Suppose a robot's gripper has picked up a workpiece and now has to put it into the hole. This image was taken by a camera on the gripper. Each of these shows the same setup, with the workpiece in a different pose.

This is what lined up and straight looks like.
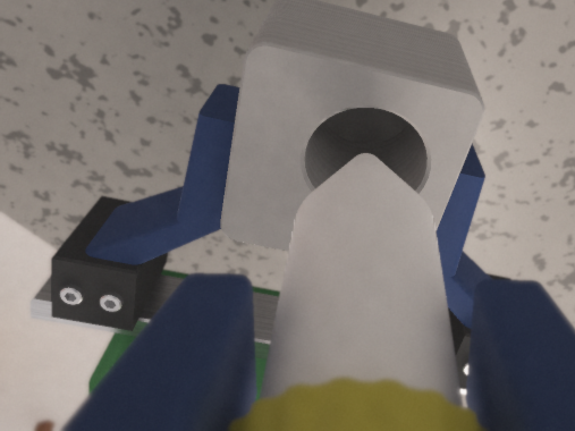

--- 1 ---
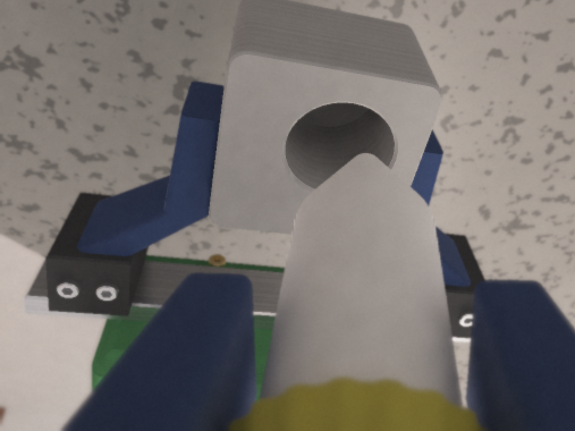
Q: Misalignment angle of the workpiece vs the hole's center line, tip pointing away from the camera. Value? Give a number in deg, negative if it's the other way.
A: 5
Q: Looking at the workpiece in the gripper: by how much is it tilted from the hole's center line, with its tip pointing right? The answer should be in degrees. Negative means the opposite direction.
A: 7
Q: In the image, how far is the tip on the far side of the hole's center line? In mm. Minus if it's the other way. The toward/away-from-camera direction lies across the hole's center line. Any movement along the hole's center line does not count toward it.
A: -4.5

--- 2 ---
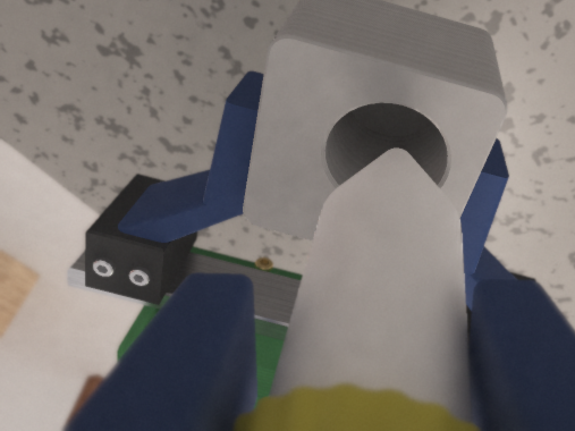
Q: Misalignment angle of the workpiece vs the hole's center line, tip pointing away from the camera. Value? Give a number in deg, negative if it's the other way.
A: 0
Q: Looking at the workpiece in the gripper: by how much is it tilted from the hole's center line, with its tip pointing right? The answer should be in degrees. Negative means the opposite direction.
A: 0
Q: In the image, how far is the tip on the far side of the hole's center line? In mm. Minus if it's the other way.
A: -0.7

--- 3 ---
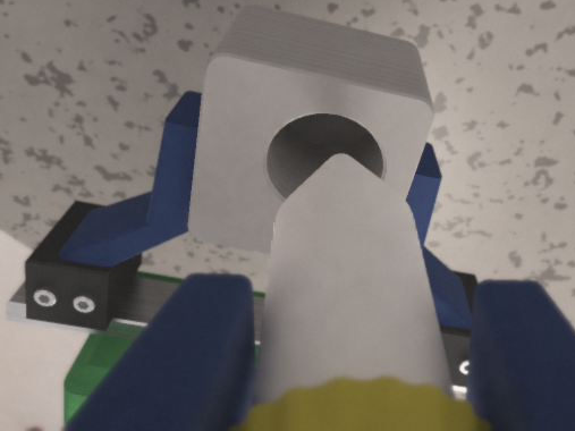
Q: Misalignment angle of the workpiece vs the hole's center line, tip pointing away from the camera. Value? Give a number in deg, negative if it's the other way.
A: 0
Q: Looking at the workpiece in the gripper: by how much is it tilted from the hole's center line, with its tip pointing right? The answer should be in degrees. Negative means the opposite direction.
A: -3
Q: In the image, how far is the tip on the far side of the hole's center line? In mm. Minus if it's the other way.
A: -3.3

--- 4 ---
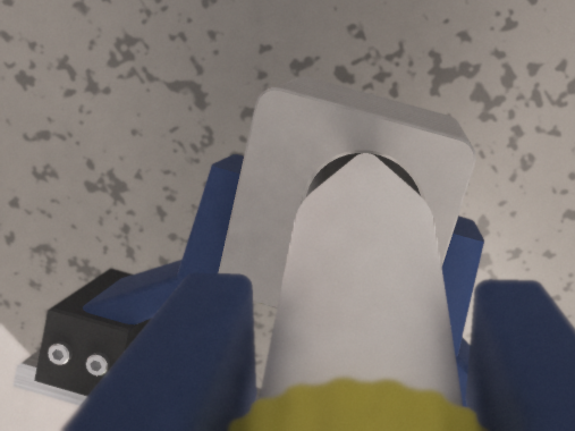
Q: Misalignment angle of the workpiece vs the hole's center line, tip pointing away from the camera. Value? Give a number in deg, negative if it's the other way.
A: -18
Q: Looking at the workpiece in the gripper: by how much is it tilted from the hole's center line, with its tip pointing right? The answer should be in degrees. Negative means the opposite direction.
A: -8
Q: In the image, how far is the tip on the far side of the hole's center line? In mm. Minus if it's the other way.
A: -8.8

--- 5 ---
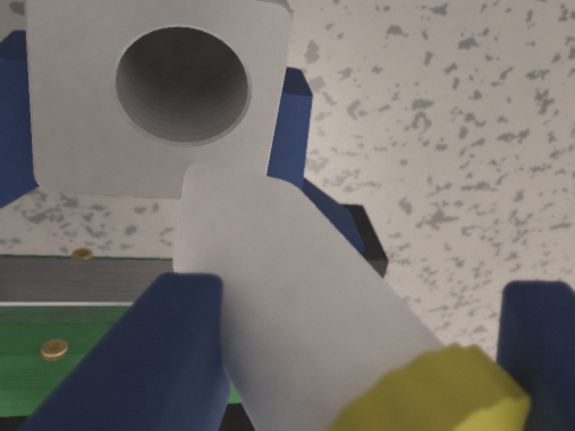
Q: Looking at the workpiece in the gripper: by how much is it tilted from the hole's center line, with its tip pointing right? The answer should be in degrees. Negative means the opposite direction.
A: -20
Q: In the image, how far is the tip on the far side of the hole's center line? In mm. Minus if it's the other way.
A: 9.4
